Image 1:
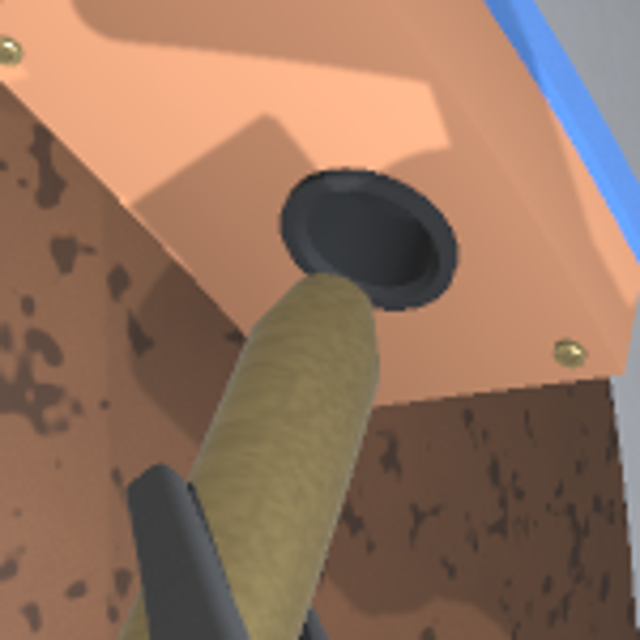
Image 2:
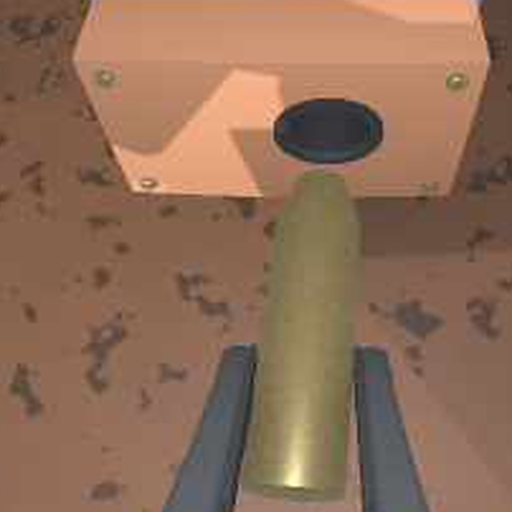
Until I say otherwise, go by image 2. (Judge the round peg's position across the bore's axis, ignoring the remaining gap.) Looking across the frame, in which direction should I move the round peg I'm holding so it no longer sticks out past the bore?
To the right.
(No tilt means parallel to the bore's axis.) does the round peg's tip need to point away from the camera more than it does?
no
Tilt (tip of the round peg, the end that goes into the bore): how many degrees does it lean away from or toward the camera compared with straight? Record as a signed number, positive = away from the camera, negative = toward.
8°
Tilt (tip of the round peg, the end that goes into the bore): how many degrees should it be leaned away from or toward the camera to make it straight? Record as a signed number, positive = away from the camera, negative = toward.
-8°
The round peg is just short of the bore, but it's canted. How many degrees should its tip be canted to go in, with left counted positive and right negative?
+4°
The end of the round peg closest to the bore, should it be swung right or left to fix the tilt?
It should be swung left.
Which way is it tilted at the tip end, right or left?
right
